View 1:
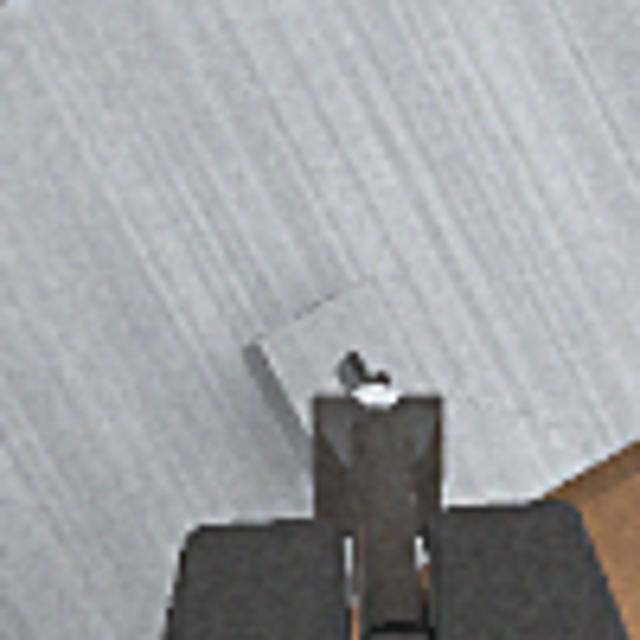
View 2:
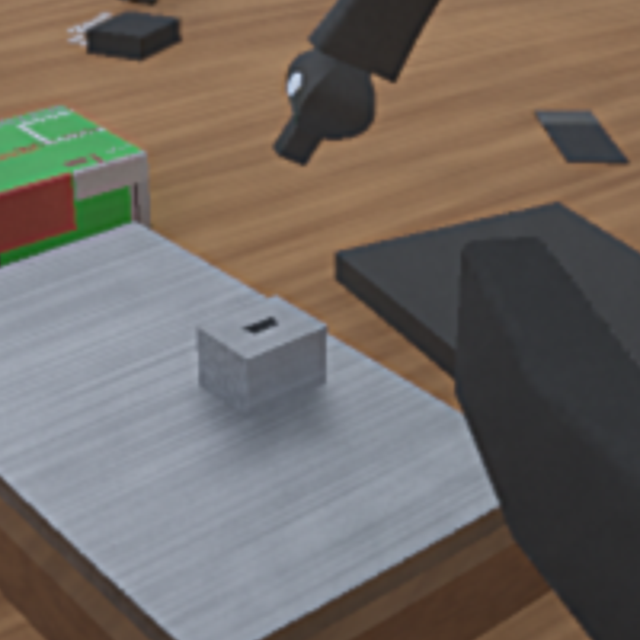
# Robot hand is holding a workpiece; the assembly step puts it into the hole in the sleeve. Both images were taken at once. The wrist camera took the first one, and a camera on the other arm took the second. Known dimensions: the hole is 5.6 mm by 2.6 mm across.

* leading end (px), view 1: (372, 402)
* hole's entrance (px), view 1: (358, 385)
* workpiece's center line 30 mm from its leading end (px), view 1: (388, 600)
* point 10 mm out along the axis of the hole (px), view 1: (384, 377)
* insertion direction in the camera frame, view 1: [-0.27, -0.12, 0.95]
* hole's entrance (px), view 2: (261, 326)
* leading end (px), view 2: (290, 157)
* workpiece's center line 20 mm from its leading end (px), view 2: (368, 35)
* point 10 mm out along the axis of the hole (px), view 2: (261, 264)
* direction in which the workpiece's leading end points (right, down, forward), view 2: [-0.47, 0.67, 0.57]
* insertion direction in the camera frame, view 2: [0.02, 0.82, 0.57]
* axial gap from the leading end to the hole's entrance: 2.81 cm
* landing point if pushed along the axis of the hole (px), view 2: (289, 341)
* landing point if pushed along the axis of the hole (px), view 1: (301, 421)

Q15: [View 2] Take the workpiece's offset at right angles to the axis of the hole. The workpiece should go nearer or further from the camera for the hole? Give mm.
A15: Further, 4.4 mm.

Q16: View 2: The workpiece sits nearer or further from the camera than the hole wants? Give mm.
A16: Nearer, 4.4 mm.

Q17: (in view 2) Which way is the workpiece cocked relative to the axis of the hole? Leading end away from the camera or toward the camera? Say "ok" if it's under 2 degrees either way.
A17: away

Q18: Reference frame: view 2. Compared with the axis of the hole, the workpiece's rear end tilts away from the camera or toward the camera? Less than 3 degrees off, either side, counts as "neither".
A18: toward

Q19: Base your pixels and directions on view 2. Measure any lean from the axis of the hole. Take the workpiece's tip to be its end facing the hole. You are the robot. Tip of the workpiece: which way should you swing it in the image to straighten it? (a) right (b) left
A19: a

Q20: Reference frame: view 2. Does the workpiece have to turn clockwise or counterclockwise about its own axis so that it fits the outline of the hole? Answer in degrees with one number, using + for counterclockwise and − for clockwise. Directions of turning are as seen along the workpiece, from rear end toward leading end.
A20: +26

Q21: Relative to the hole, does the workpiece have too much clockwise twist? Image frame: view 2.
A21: Yes.

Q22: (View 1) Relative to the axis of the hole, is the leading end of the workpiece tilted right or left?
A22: right

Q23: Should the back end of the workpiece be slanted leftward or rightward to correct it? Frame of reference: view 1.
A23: It should be slanted rightward.

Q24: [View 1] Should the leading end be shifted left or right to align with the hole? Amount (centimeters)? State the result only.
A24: right, 0.50 cm

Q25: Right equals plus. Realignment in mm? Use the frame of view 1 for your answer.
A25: 5.0 mm
